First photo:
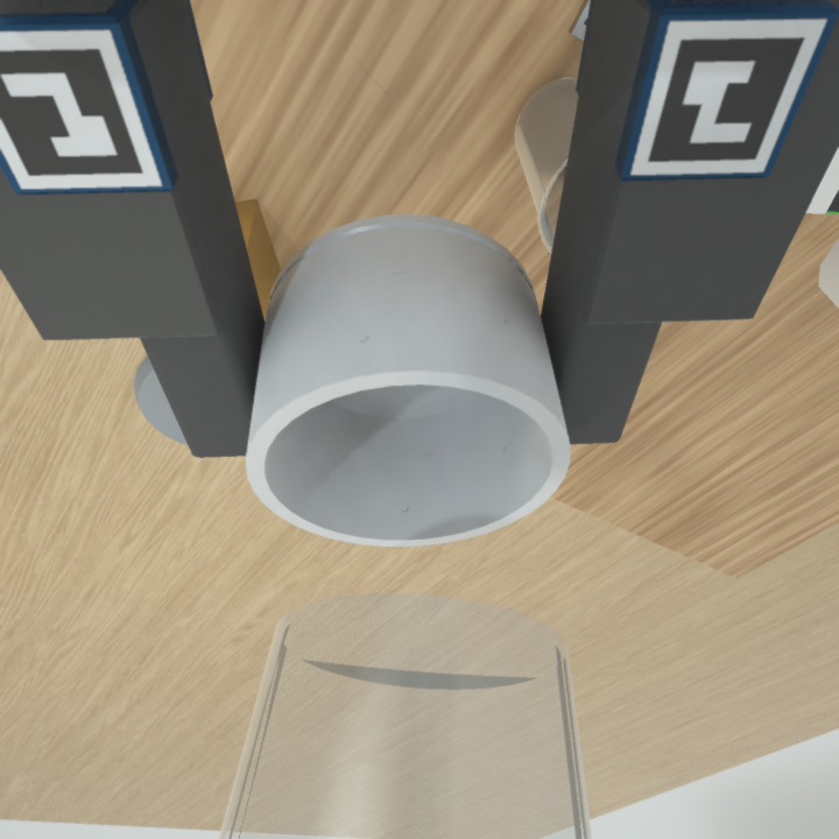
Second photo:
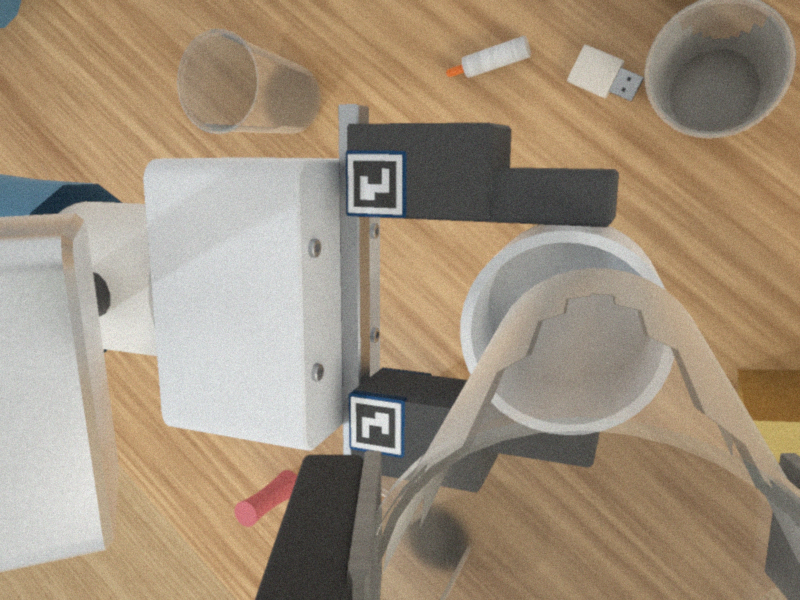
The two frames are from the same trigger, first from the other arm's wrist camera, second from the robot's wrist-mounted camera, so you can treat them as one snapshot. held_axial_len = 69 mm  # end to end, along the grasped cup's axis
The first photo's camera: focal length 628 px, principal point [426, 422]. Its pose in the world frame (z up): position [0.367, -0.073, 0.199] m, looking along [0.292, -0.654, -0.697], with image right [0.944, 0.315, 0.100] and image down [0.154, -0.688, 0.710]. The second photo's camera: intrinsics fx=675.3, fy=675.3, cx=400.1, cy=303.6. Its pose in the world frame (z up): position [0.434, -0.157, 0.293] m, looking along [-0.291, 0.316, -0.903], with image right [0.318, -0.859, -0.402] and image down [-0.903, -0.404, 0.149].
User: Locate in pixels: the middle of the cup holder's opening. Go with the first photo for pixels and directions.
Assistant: [410, 476]
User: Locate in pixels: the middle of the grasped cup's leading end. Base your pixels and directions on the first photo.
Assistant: [421, 647]
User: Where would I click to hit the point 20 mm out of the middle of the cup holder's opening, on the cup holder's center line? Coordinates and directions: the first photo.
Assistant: [415, 603]
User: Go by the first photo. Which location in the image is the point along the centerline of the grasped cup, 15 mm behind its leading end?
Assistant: [412, 768]
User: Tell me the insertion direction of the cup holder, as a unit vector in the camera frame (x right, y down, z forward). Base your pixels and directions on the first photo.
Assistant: [-0.05, -0.80, 0.60]
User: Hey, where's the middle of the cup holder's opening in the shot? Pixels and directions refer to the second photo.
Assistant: [563, 336]
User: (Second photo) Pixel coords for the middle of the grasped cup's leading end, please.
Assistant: [594, 366]
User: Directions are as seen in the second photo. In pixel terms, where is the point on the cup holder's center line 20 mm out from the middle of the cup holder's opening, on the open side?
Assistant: [559, 360]
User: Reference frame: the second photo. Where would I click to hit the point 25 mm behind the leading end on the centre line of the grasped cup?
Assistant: [594, 429]
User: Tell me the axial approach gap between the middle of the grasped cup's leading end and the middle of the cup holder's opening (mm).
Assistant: 23.7
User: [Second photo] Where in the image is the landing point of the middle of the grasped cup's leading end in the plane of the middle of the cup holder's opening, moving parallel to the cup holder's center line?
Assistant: [595, 336]
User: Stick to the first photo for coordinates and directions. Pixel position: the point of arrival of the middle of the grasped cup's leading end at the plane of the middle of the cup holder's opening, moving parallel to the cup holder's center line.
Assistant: [413, 498]
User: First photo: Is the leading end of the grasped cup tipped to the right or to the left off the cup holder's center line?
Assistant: right
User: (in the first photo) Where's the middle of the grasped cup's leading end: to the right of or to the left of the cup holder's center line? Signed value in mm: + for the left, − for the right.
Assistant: -0.4
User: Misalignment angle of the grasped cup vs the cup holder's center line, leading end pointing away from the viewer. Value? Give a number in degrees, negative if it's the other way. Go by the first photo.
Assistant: 0
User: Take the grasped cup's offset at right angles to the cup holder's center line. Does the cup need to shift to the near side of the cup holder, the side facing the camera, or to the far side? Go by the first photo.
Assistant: near
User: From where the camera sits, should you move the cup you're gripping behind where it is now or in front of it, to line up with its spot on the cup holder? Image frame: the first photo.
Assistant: In front
